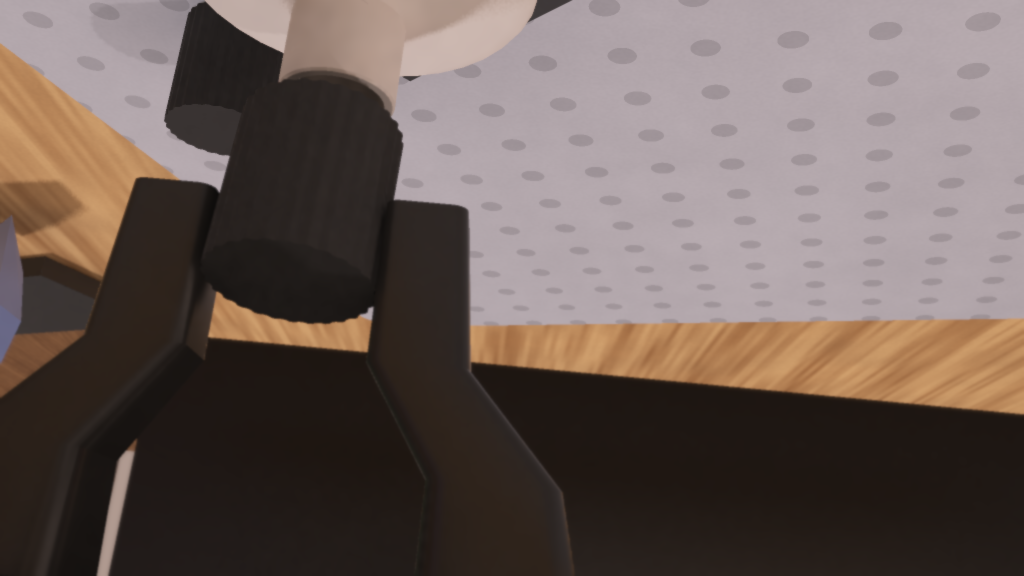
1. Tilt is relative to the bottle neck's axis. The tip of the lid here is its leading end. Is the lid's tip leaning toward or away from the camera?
It's leaning away from the camera.
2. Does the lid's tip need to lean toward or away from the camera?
It needs to lean toward the camera.
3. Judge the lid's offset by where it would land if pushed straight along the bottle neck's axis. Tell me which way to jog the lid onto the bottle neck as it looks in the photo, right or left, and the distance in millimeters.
Right, 0.9 millimeters
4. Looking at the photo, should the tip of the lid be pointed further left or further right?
It should be pointed further left.
